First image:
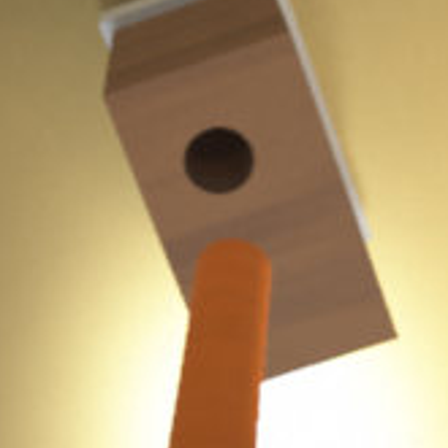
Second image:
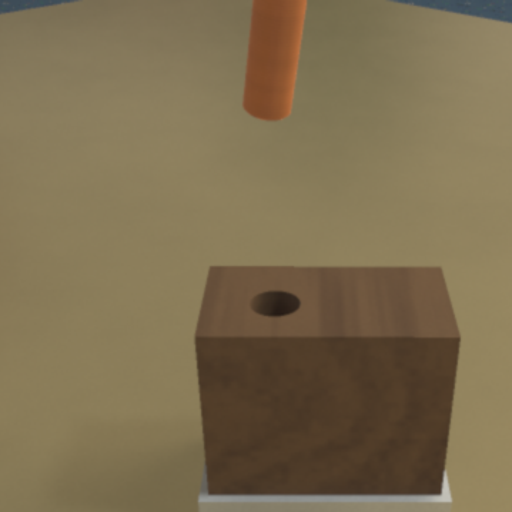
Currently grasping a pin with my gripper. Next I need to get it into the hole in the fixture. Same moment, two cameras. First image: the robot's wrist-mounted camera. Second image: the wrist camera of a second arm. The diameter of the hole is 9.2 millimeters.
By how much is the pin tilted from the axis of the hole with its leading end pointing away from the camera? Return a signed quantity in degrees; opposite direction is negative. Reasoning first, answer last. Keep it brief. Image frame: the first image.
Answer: Leading end at x=233, y=267
20 mm back along its center line: x=218, y=400
If it were straight, that would be at x=246, y=362
The difference has a component of 37.4 px away from the camera
At about 10.39 px/mm, that's 37.4 / 10.39 = 3.6 mm
Its tail end leans asin(3.6 / 20) = 10° that way, so its leading end points toward the camera
So: -10
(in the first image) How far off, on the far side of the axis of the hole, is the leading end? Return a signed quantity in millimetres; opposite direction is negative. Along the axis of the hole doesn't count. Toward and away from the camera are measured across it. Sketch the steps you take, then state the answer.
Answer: The first image: leading end at x=233, y=267, hole at x=219, y=160
The second image: leading end at x=266, y=109, hole at x=275, y=303
Let g be the gap along the axis, d the offset away from the first image's camera, and s the offset to the right in the first image
s ≈ 0.1 mm
In the first image it looks 11.0 mm out along the axis: 0.33 g + 0.94 d = 11.0
In the second image it looks 30.2 mm out along the axis: 0.86 g - 0.13 d + 0.49 s = 30.2
Solving: g = 35.0 mm, d = -0.6 mm
So: -0.6
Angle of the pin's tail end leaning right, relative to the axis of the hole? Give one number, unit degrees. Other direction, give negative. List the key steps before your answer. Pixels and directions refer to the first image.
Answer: Leading end at x=233, y=267
20 mm back along its center line: x=218, y=400
If it were straight, that would be at x=246, y=362
The difference has a component of 32.9 px left
At about 11.47 px/mm, that's 32.9 / 11.47 = 2.9 mm
Its tail end leans asin(2.9 / 20) = 8° that way, so its leading end points right
So: -8
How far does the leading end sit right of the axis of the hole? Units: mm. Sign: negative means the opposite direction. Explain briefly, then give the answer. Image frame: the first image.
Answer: Leading end at x=233, y=267, hole at x=219, y=160
Gap along the axis ≈ 34.9 mm
Pushed straight in, it lands at x=219, y=155
Its miss has a component of 0.8 px right
Scale that way ≈ 7.82 px/mm
Offset = 0.8 / 7.82 = 0.1 mm
So: 0.1
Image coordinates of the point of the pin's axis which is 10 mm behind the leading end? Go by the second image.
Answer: x=274, y=48
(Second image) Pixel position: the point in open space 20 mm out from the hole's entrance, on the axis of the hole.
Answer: x=272, y=199
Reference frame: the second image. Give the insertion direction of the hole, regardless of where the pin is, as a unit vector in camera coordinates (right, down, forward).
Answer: [-0.01, 0.84, 0.55]
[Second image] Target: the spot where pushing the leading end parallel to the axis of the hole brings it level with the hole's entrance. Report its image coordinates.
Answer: x=271, y=302
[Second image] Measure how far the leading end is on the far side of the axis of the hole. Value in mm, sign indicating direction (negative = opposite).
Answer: 0.3
